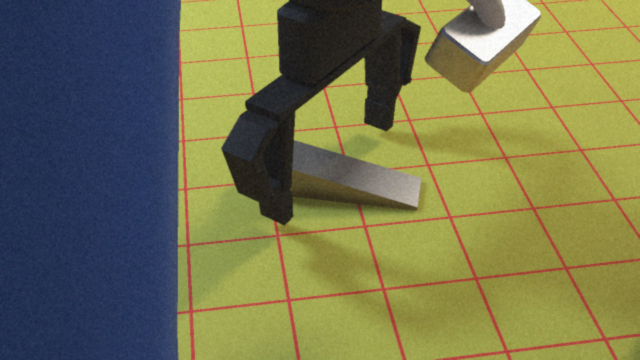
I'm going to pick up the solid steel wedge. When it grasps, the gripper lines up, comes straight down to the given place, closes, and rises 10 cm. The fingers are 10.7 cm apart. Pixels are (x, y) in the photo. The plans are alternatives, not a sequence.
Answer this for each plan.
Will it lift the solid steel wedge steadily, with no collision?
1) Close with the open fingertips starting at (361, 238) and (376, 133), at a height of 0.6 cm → Yes
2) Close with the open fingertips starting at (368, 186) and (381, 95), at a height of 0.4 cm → No
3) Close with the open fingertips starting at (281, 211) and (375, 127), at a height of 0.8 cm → Yes
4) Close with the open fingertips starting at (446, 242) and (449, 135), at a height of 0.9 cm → No
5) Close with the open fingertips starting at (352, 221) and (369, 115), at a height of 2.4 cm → No
